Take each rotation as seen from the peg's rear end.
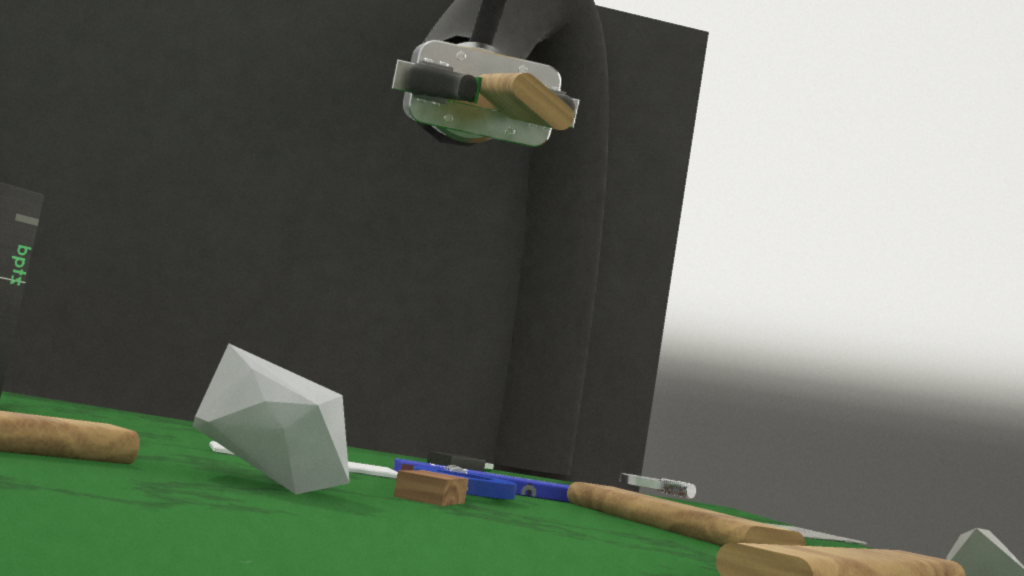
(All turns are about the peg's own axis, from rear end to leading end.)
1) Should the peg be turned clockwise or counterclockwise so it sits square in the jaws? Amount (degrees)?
Clockwise, 28 degrees
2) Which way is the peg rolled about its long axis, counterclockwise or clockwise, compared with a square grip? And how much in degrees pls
Counterclockwise, 28 degrees
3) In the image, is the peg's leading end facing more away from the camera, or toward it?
Toward
